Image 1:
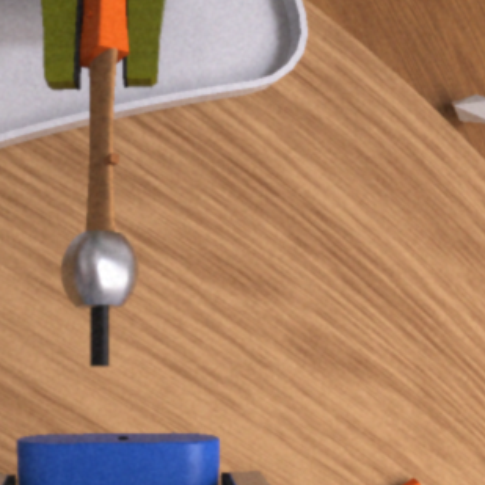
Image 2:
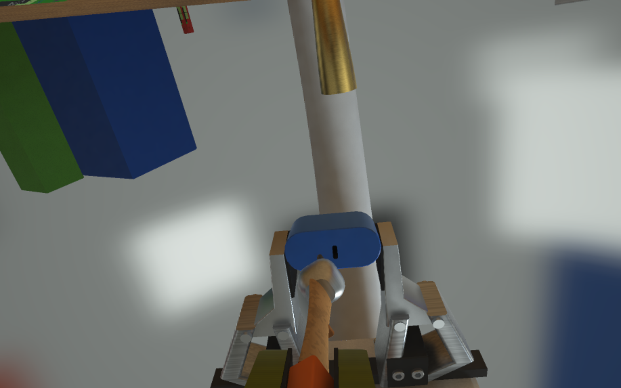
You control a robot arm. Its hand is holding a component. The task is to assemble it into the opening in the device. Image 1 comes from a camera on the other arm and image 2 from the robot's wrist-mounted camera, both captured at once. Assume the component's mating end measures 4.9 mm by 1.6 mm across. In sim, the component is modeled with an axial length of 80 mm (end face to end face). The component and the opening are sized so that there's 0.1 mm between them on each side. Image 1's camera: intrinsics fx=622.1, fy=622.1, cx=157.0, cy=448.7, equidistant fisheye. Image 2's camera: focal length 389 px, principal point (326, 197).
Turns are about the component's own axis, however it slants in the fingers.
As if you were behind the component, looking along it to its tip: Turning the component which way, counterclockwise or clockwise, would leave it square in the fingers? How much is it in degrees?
32° clockwise
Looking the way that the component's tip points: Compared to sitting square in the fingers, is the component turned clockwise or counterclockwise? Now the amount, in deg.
32° counterclockwise
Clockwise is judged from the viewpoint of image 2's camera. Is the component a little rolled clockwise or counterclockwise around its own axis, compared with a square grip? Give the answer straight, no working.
Counterclockwise
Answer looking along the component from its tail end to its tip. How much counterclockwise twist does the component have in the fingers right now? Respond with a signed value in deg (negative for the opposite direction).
+32
